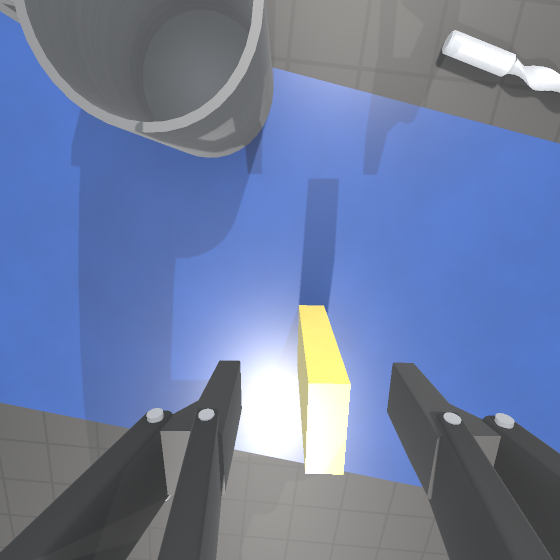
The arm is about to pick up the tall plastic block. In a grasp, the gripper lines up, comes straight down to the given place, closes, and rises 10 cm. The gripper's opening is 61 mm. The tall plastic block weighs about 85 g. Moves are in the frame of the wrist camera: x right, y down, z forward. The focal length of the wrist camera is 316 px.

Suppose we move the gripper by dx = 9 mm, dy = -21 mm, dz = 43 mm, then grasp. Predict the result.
It slips out as the fingers close.

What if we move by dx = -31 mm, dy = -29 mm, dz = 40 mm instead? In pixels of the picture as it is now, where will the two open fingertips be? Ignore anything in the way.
[191, 307] and [305, 308]

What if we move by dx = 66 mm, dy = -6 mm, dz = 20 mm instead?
[385, 359] and [514, 361]

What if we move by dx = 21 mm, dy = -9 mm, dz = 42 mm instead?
[289, 344] and [401, 345]

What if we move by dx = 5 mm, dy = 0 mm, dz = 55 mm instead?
[260, 354] and [364, 355]

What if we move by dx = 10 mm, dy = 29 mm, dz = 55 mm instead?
[269, 404] and [374, 406]

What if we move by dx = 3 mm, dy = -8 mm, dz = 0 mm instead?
[247, 367] and [395, 369]

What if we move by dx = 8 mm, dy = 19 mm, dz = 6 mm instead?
[260, 425] and [401, 427]
